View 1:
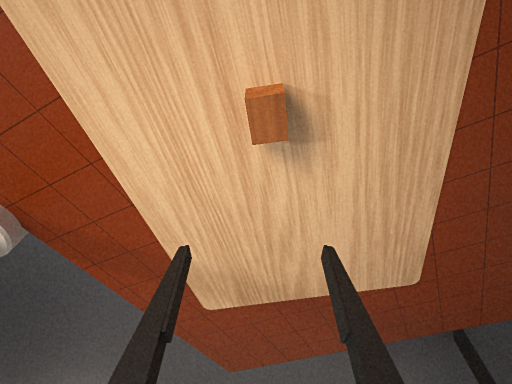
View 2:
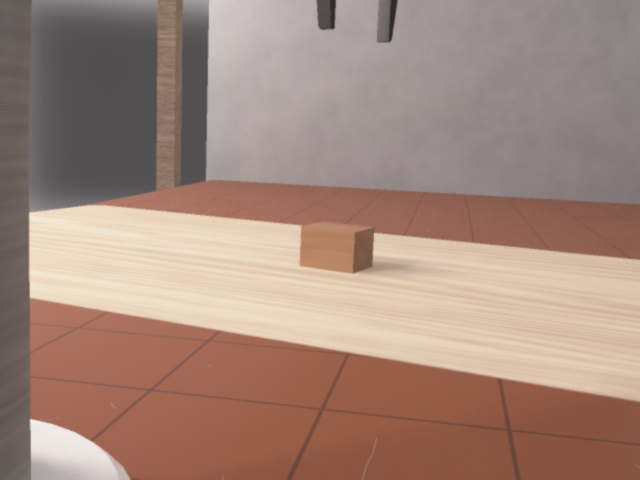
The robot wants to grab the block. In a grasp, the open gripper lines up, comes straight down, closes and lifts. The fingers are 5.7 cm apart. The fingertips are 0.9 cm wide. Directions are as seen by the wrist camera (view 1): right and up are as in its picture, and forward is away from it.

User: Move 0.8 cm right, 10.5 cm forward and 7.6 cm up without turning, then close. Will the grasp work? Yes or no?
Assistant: Yes

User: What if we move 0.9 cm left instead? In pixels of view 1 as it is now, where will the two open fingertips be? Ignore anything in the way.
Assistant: (170, 251) and (301, 251)

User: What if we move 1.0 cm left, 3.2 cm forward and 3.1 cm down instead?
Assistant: (187, 293) and (289, 293)
